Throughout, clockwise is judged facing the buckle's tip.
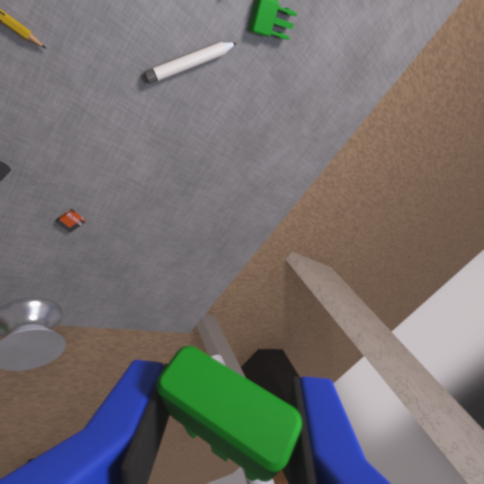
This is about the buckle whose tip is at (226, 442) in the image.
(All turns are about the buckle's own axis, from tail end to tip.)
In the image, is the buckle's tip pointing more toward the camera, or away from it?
Away

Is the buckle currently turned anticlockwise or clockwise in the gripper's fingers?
Anticlockwise
